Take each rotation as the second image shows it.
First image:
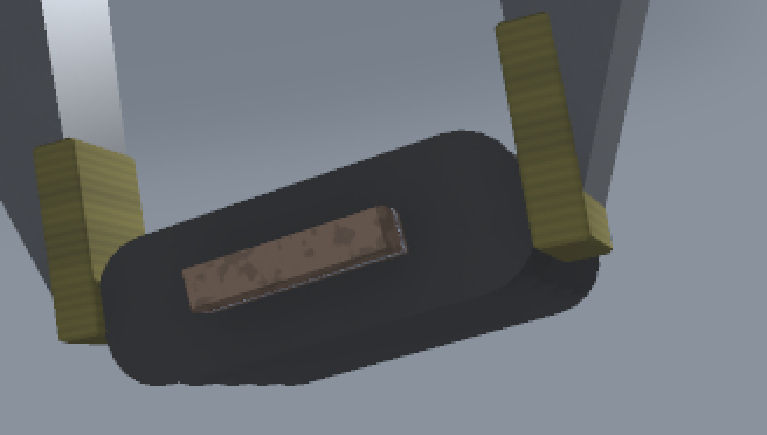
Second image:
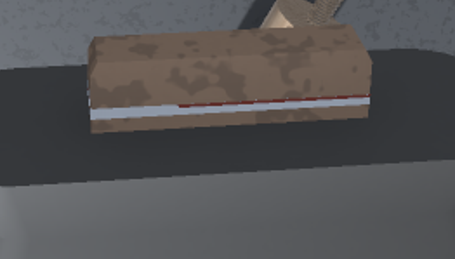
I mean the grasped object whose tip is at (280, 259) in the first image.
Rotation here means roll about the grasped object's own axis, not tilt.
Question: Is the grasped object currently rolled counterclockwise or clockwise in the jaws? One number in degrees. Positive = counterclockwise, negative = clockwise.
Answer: +6
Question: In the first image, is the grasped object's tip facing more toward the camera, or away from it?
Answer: Toward
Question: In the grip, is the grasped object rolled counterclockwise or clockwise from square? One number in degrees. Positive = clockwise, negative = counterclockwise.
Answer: -6
